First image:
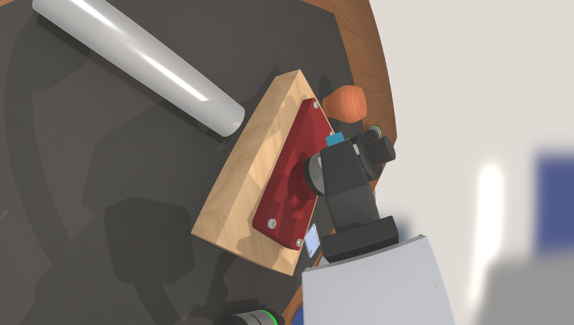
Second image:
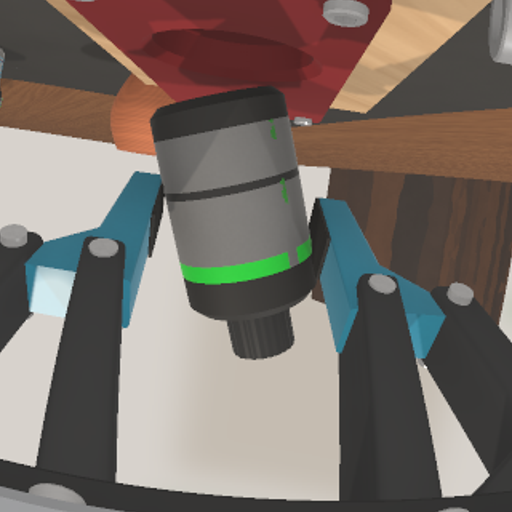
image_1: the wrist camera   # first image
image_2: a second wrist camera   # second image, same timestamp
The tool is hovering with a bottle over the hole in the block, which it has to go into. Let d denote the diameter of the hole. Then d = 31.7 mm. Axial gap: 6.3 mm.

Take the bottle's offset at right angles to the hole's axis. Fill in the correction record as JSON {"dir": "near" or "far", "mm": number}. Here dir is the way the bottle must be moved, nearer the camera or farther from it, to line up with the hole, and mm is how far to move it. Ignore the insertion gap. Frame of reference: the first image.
{"dir": "near", "mm": 8.0}
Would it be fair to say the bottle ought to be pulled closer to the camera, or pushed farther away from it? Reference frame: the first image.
pulled
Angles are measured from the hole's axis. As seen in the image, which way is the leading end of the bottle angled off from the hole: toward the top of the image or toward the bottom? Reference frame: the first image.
bottom
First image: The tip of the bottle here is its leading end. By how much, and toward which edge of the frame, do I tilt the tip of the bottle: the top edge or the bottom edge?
17° toward the top edge
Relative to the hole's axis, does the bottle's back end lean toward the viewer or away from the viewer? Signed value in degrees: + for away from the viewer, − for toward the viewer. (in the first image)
-12
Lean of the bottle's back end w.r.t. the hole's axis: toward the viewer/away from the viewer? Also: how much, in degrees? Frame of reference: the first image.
12 degrees toward
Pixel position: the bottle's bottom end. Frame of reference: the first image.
[316, 177]
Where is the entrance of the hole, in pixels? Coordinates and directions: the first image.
[302, 186]
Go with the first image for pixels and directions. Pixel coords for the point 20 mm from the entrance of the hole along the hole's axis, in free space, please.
[329, 187]
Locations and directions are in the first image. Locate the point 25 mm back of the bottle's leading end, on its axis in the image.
[345, 165]
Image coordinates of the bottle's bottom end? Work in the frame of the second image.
[214, 97]
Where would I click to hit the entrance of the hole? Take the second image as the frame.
[231, 59]
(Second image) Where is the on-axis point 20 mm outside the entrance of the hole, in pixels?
[216, 160]
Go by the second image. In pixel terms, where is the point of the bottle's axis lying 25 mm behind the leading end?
[237, 211]
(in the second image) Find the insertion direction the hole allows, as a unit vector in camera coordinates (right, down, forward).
[0.14, -0.99, -0.03]
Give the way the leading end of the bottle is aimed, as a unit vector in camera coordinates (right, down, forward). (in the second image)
[-0.19, -0.97, -0.16]
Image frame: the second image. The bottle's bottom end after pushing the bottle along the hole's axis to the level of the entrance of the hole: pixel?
[219, 69]
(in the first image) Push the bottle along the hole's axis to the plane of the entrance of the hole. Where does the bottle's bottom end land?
[308, 176]
